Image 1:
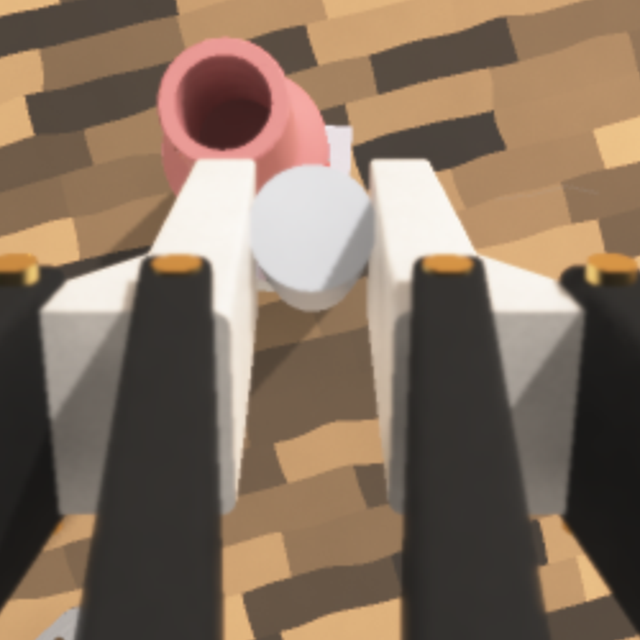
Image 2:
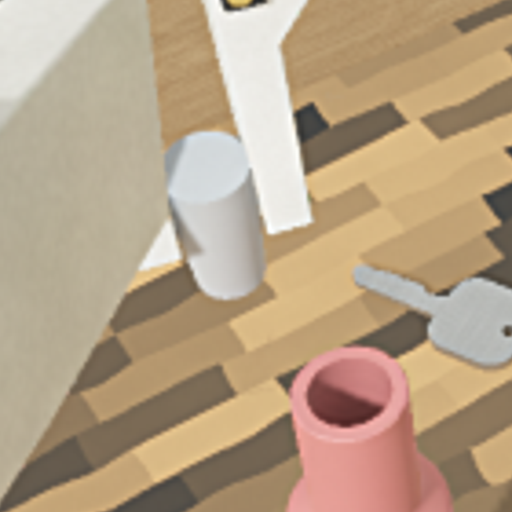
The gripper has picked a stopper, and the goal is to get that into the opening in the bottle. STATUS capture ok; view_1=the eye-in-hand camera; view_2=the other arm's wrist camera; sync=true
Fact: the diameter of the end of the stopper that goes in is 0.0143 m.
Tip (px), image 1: (312, 268)
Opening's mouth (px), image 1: (223, 102)
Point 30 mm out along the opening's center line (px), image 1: (198, 49)
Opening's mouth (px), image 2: (349, 391)
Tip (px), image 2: (231, 270)
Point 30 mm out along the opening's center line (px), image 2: (331, 282)
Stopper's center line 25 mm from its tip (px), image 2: (208, 184)
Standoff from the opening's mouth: 9 mm
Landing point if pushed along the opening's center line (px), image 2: (238, 302)
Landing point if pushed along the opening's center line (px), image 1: (313, 273)
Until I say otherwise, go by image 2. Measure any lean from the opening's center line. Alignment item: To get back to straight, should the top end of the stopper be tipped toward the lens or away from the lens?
The top end should be tipped 4.7° away from the lens.
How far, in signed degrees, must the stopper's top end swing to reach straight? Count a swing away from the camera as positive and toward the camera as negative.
+4.7°
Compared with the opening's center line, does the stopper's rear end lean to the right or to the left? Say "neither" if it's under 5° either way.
neither
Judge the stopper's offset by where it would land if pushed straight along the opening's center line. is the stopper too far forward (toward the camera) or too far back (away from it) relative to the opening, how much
too far back, 25 mm
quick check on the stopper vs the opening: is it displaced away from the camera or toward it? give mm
away from the camera, 25 mm
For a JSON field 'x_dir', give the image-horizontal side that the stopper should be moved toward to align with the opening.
right
